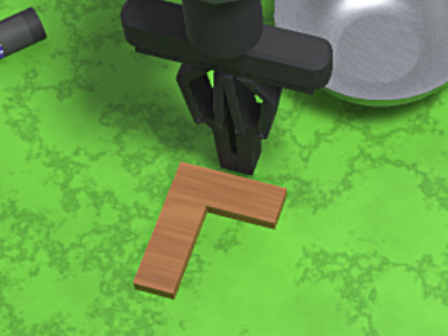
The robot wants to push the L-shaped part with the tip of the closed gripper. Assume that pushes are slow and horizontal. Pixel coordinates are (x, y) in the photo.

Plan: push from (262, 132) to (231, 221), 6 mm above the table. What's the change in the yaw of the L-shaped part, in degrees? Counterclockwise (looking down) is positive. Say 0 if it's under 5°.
-14
